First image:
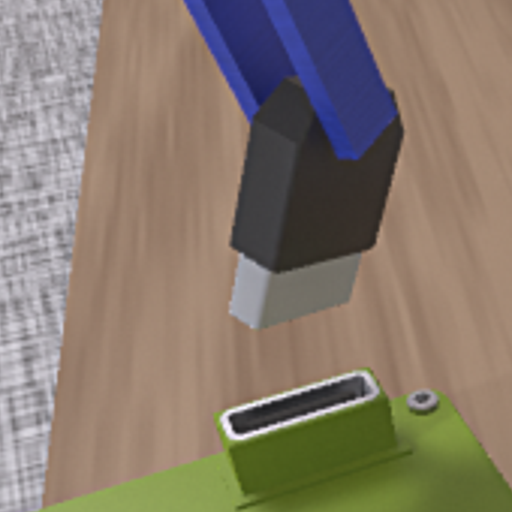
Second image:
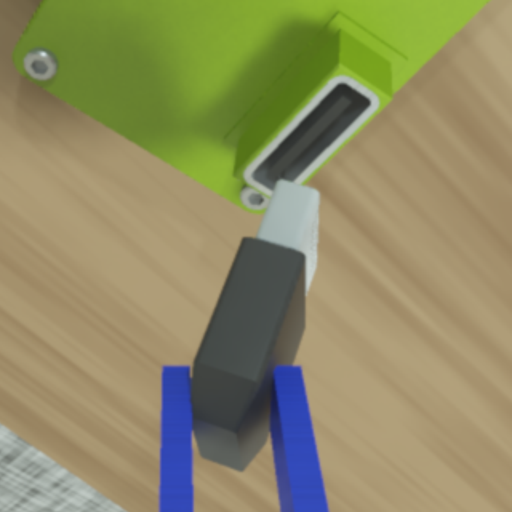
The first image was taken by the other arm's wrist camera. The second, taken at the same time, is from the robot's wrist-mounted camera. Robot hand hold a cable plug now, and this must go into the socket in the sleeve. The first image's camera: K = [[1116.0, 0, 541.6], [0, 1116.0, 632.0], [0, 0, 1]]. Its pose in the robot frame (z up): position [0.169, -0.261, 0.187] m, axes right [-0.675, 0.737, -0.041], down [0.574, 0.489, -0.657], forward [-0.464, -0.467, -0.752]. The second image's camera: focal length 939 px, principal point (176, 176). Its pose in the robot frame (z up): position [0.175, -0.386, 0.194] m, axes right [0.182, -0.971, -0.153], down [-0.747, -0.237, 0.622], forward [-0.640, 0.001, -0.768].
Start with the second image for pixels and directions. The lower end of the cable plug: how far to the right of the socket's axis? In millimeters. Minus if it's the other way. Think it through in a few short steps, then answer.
Leading end at (298, 225), socket at (308, 140)
Gap along the axis ≈ 18.4 mm
Pushed straight in, it lands at (303, 154)
Its miss has a component of 3.7 px to the left
Scale that way ≈ 5.96 px/mm
Offset = 3.7 / 5.96 = 0.6 mm
So: -0.6
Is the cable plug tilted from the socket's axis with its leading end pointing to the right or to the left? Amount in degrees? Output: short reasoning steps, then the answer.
Leading end at (298, 225)
30 mm back along its center line: (232, 403)
If it were straight, that would be at (285, 377)
The difference has a component of 52.7 px to the left
At about 7.41 px/mm, that's 52.7 / 7.41 = 7.1 mm
Its tail end leans asin(7.1 / 30) = 14° that way, so its leading end points to the right
So: 14° right
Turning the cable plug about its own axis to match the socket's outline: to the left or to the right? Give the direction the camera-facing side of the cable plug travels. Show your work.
Across its leading end, its midline runs from (278, 220) to (318, 231)
Matched to the socket, that would run from (281, 215) to (314, 236)
So it's rolled about 34° to the left
So: right
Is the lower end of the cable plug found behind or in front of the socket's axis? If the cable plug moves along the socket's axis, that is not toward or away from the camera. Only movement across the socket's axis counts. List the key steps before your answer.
The second image: leading end at (298, 225), socket at (308, 140)
The first image: leading end at (292, 307), socket at (300, 404)
Let g be the gap along the axis, d the offset away from the second image's camera, and s the offset to the right in the second image
s ≈ -0.6 mm
In the second image it looks 13.3 mm out along the axis: 0.59 g + 0.8 d = 13.3
In the first image it looks 2.6 mm across the axis (right is positive): 0.73 d - 0.68 s = 2.6
Solving: g = 18.5 mm, d = 3.0 mm
So: behind
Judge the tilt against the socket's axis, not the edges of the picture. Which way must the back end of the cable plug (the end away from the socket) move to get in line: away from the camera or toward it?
Toward it
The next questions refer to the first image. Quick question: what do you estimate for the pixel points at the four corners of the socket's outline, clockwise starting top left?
(225, 415), (361, 373), (374, 394), (235, 437)
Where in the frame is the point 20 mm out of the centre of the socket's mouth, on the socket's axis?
(275, 306)
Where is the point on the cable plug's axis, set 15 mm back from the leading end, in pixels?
(311, 221)
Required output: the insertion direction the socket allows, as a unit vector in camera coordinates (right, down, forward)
[0.04, 0.66, 0.75]
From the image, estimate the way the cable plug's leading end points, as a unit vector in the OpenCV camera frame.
[-0.33, 0.73, 0.59]
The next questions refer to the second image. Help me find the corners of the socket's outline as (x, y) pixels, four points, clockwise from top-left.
(341, 79), (374, 101), (279, 195), (247, 176)
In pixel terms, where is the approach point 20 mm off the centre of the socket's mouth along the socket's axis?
(302, 218)
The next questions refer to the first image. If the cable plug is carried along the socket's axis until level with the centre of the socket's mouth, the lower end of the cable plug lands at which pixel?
(313, 396)
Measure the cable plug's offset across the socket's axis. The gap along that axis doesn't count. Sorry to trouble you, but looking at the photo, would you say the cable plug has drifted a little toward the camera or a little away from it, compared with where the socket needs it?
away
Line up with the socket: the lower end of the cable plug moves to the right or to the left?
left
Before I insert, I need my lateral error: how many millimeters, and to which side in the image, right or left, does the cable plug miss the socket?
2.6 mm, right
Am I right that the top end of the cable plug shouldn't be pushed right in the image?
Yes
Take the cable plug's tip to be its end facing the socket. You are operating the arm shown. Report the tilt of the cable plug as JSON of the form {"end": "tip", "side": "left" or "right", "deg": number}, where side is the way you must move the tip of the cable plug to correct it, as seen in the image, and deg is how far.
{"end": "tip", "side": "right", "deg": 24}
